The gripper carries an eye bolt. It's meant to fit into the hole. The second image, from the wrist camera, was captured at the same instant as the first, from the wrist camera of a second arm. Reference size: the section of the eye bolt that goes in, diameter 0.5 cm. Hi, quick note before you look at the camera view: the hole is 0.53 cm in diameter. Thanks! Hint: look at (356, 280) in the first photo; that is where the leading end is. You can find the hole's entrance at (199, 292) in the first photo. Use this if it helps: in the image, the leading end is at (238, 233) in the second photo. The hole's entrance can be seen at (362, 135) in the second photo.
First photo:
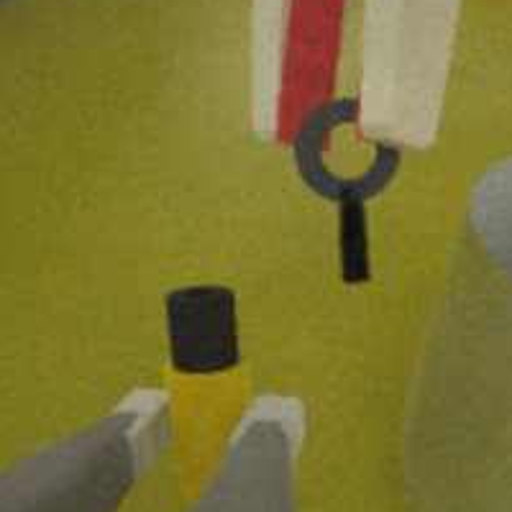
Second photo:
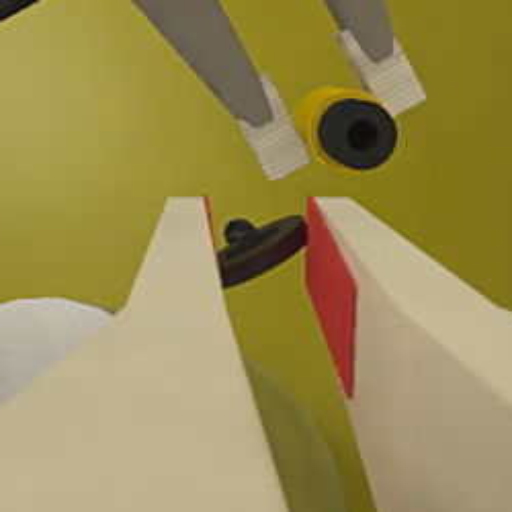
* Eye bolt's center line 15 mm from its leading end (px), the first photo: (350, 187)
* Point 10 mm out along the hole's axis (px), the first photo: (195, 230)
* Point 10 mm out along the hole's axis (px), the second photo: (374, 139)
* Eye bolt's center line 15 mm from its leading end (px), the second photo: (251, 246)
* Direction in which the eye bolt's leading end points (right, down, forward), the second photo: [-0.06, -0.03, 1.00]
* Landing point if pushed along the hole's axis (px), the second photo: (238, 232)
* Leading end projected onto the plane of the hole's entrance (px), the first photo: (356, 288)

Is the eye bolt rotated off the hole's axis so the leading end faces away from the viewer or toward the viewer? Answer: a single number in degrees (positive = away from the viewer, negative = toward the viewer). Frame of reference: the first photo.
-1

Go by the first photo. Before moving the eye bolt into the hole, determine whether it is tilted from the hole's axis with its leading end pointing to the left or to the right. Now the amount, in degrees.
Right, 3 degrees

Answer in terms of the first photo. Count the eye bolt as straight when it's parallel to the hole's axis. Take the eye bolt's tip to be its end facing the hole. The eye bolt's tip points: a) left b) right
b

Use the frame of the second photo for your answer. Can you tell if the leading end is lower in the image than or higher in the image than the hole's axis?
Lower

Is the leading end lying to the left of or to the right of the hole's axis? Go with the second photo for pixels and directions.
Left

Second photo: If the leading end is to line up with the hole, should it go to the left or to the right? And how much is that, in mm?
Right, 20.0 mm
